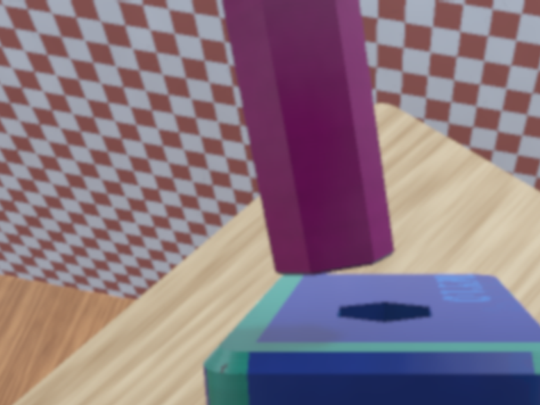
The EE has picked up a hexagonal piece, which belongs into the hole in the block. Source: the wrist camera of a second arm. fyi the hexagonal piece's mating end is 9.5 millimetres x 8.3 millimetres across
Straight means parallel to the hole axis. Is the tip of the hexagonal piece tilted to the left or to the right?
The tip is tilted to the right.
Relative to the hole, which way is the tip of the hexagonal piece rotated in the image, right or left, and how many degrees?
Right, 8 degrees
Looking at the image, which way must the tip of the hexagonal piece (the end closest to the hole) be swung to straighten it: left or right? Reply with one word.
left
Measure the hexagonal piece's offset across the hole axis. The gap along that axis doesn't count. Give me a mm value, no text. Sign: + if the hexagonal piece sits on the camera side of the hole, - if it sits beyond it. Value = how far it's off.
8.7
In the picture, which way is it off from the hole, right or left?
left
